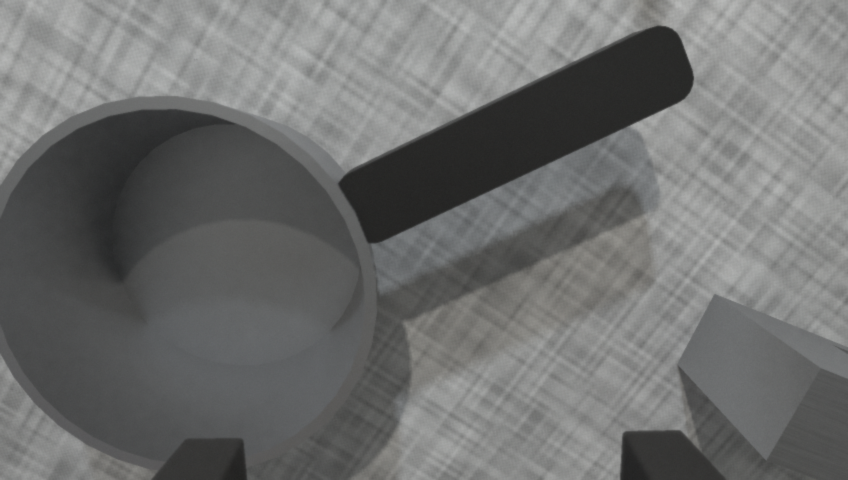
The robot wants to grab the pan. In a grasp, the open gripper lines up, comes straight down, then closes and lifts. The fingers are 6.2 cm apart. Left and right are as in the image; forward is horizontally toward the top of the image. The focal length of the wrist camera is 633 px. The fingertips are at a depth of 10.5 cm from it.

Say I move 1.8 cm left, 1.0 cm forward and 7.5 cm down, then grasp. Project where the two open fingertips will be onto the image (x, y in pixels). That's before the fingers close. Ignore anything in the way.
(255, 282) and (477, 278)

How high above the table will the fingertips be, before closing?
6.9 cm

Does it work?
No.

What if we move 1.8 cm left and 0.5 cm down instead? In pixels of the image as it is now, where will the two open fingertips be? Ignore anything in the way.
(150, 455) and (506, 449)

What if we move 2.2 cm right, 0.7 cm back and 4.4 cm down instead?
(391, 392) and (654, 387)

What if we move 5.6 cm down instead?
(307, 344) and (553, 339)
